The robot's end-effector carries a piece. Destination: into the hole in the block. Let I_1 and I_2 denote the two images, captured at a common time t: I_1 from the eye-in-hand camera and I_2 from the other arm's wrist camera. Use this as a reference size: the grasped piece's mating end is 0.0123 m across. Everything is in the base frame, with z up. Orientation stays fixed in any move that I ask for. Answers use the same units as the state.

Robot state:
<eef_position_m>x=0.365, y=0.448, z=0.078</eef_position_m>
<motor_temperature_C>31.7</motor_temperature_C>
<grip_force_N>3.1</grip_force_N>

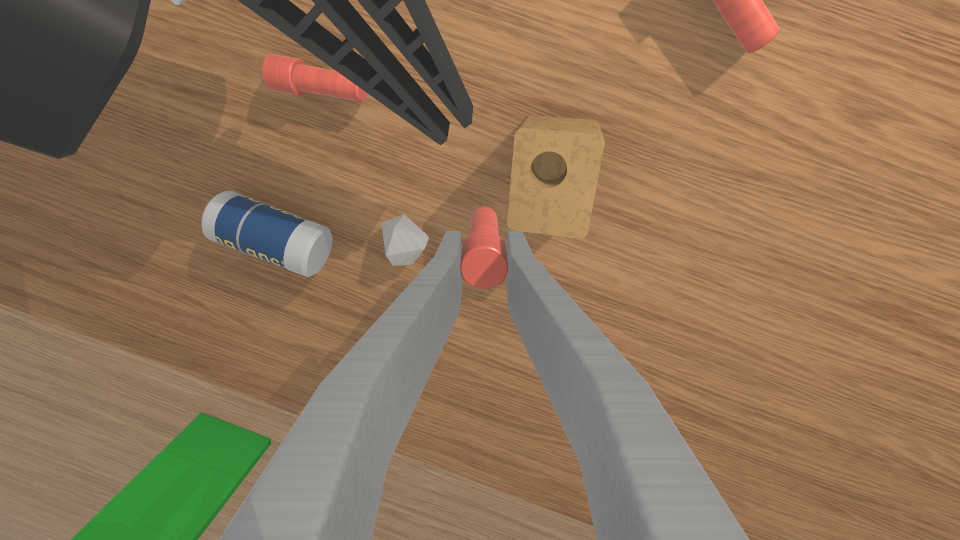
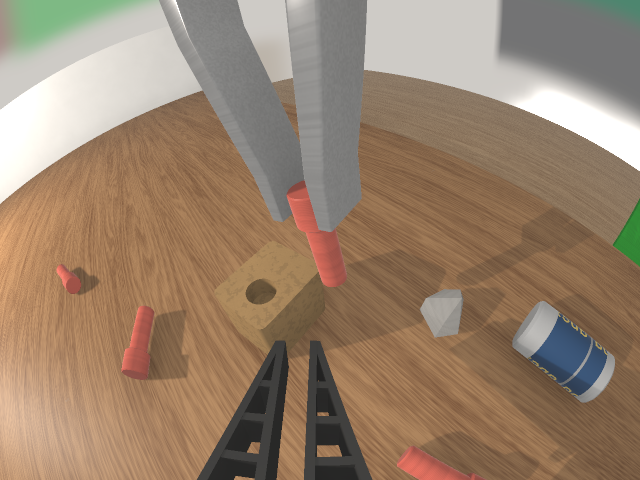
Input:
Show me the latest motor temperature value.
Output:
31.7 C

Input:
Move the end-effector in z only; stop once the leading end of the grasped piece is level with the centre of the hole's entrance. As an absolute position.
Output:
x=0.365, y=0.448, z=0.076

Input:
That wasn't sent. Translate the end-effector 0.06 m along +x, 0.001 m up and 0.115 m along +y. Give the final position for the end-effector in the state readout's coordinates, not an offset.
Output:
x=0.425, y=0.563, z=0.079
